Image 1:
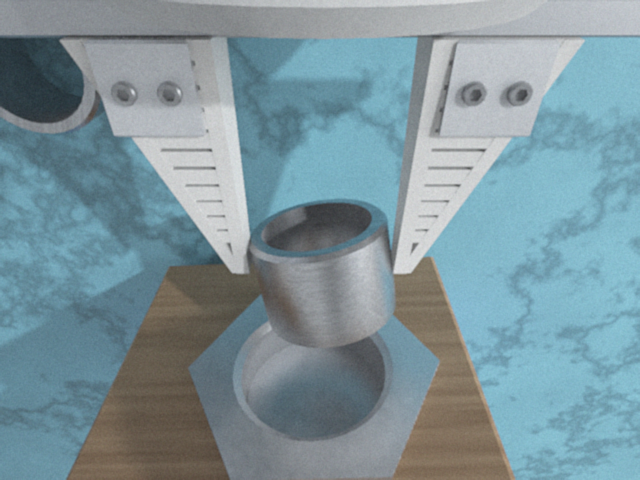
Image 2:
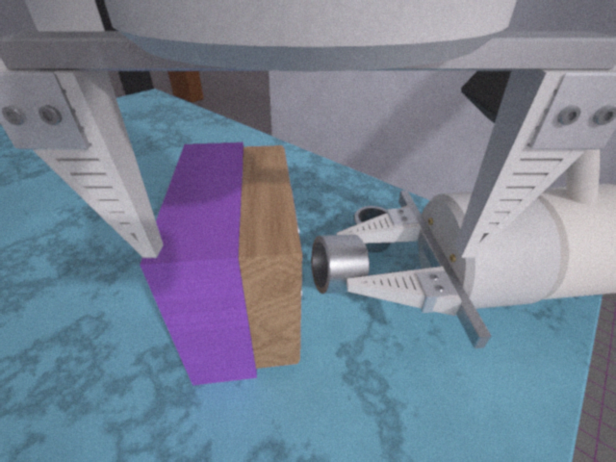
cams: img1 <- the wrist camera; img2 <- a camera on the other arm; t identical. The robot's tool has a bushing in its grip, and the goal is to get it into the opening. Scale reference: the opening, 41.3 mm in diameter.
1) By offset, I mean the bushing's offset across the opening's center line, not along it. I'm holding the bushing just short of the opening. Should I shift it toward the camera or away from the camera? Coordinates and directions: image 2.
I should shift it toward the camera.
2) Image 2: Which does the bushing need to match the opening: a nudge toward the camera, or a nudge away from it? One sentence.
It needs a nudge toward the camera.
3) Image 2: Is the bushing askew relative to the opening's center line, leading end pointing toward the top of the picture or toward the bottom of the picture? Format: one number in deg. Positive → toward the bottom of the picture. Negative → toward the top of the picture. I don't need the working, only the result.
-1
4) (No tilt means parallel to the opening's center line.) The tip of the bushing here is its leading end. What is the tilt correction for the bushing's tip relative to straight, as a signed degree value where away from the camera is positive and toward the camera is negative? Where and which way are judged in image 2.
+11°
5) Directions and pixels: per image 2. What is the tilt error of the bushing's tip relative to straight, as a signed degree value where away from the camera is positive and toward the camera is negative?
-11°
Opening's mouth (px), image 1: [312, 364]
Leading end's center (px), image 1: [331, 303]
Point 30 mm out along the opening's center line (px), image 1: [305, 284]
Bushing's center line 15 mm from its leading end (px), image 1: [322, 257]
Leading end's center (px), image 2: [320, 264]
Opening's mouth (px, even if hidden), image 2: [295, 249]
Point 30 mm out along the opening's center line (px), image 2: [343, 245]
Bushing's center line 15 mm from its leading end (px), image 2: [342, 263]
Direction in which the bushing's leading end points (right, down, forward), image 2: [-0.95, 0.03, -0.30]
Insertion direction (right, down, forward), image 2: [-0.99, 0.07, -0.11]
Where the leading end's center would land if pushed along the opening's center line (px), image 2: [296, 266]
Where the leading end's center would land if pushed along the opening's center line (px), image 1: [332, 339]
